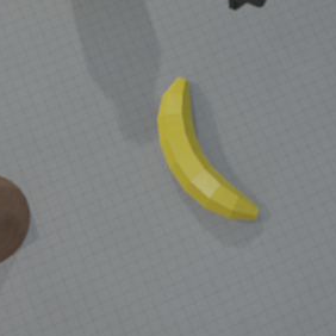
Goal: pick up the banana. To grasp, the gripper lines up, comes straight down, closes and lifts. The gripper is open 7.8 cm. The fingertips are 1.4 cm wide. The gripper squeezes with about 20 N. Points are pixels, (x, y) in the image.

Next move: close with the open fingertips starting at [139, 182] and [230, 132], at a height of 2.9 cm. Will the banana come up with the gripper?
No.
